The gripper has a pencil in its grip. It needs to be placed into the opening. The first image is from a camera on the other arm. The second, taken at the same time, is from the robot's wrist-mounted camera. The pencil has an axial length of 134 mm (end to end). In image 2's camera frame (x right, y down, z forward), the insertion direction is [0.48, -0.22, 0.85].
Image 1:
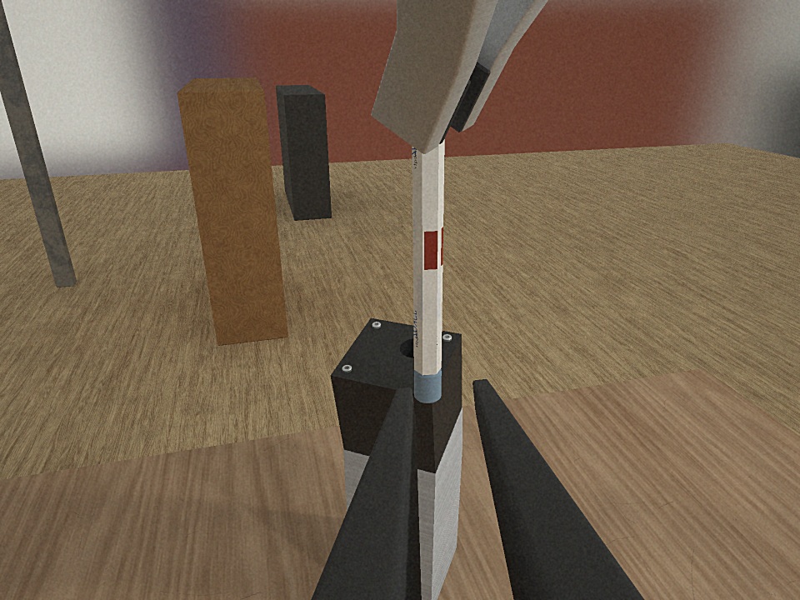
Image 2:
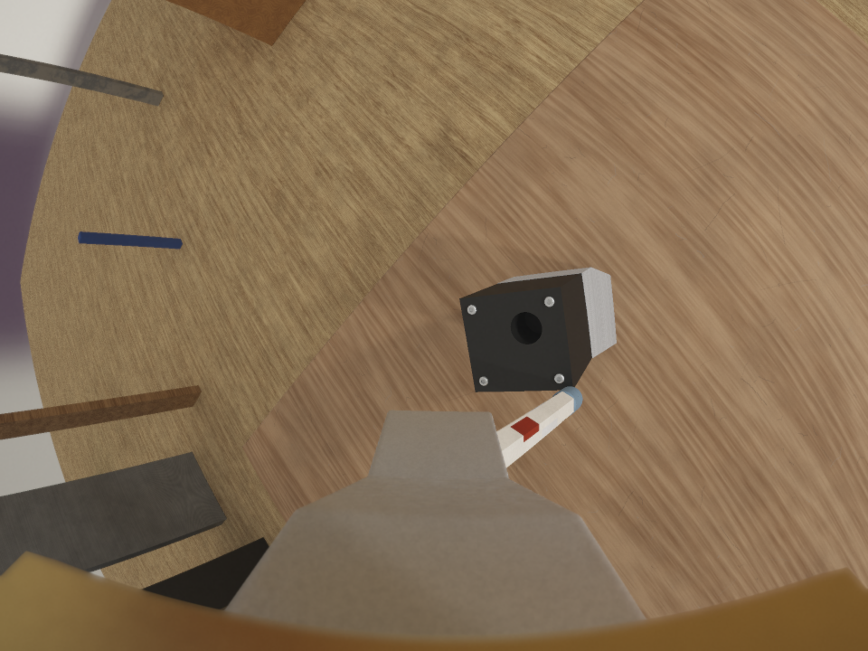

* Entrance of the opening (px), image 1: [415, 347]
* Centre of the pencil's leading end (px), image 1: [427, 397]
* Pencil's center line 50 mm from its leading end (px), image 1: [427, 281]
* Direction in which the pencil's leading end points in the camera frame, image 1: [0.02, 0.91, 0.42]
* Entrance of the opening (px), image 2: [526, 328]
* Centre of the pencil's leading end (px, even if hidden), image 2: [570, 398]
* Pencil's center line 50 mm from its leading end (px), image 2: [532, 426]
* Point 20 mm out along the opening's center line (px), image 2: [510, 340]
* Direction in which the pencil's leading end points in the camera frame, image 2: [0.52, -0.04, 0.85]
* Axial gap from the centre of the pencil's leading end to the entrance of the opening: 3 mm
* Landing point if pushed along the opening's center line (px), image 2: [572, 396]
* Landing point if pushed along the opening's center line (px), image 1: [427, 402]

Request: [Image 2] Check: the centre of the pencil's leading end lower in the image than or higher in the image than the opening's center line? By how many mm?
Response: Lower, 27 mm

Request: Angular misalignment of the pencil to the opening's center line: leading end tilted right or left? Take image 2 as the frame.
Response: Right

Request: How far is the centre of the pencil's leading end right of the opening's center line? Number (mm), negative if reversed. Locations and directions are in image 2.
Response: 23

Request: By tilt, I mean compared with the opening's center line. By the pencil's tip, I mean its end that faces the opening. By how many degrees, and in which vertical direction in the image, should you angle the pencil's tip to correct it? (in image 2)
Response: 10° up

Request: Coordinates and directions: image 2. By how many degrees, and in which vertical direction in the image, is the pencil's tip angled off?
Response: 10° down
